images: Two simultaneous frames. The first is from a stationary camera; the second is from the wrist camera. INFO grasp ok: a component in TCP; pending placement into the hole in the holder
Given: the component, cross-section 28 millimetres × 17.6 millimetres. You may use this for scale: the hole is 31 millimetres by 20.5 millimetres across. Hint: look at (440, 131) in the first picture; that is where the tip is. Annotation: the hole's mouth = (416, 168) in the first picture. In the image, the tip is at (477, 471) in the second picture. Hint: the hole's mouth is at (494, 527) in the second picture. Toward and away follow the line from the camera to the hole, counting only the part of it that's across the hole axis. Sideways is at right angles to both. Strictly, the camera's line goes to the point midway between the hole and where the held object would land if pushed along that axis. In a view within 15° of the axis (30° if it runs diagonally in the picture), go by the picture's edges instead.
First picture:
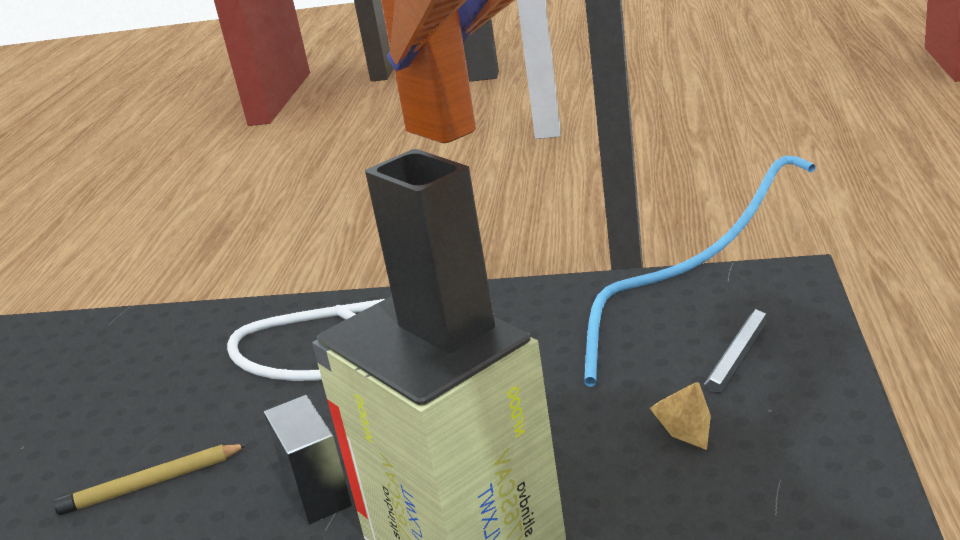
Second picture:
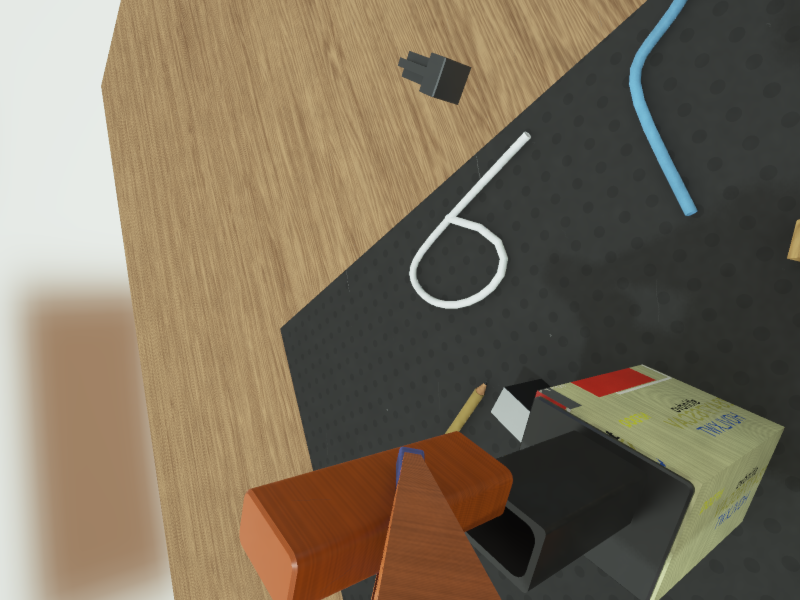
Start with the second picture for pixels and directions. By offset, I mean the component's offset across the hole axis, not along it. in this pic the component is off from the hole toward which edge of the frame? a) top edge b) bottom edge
a
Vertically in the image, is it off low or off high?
High
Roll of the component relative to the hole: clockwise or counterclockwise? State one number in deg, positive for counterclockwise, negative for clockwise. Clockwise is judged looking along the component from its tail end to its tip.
-1
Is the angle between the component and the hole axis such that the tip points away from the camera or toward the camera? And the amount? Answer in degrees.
0 degrees
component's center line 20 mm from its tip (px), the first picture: (432, 82)
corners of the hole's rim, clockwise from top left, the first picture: (371, 169), (413, 151), (462, 167), (419, 187)
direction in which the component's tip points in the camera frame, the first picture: [0.14, 0.87, 0.47]
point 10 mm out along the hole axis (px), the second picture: (475, 537)
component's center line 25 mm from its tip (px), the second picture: (423, 491)
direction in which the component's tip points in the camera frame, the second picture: [0.76, -0.03, 0.64]
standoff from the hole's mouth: 6.9 mm
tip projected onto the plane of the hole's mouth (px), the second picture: (491, 466)
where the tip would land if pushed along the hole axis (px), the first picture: (443, 147)
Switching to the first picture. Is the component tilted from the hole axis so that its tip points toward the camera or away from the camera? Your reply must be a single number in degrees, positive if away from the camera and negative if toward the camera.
0
